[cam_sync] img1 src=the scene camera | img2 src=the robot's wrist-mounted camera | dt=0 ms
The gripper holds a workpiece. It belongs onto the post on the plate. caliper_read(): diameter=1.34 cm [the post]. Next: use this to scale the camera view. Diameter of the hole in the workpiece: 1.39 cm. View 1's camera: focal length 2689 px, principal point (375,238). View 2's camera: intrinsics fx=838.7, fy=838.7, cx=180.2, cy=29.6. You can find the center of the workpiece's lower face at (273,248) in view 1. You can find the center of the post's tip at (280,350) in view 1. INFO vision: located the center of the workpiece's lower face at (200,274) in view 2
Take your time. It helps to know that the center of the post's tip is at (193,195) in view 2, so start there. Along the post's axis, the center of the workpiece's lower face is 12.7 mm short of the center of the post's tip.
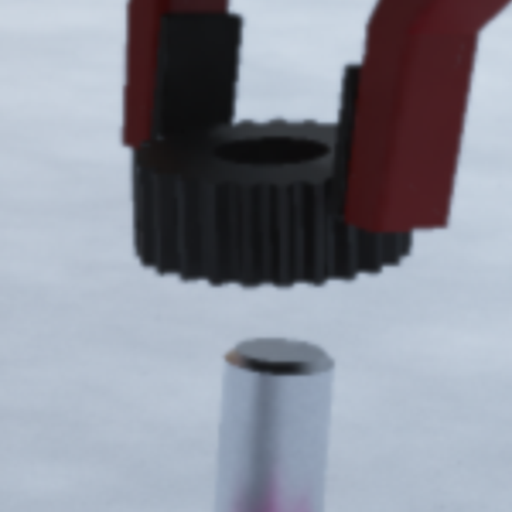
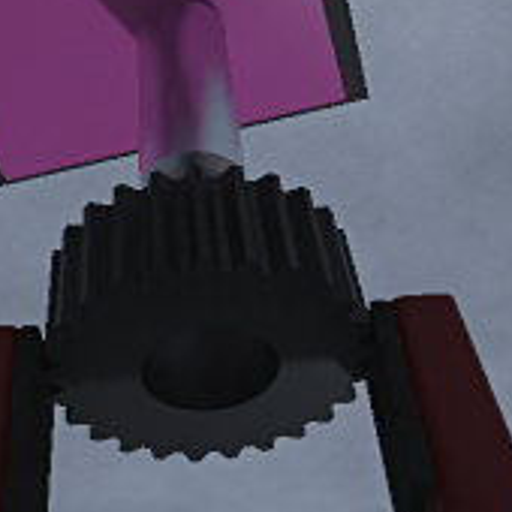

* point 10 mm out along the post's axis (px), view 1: (286,269)
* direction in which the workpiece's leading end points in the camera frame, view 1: [0.01, 0.96, 0.27]
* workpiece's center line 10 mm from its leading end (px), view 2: (208,353)
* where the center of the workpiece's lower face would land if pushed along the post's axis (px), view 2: (193,184)
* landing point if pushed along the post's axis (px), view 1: (266,351)
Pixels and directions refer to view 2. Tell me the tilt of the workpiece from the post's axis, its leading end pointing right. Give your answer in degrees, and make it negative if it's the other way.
-1
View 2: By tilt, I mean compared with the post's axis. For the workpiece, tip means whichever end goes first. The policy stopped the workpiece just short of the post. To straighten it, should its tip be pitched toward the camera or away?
Its tip should be pitched toward the camera.
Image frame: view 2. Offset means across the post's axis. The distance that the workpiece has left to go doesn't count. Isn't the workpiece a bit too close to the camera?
Yes
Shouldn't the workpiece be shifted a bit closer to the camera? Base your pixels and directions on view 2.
No
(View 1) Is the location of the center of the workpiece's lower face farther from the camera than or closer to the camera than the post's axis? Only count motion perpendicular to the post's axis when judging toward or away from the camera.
closer
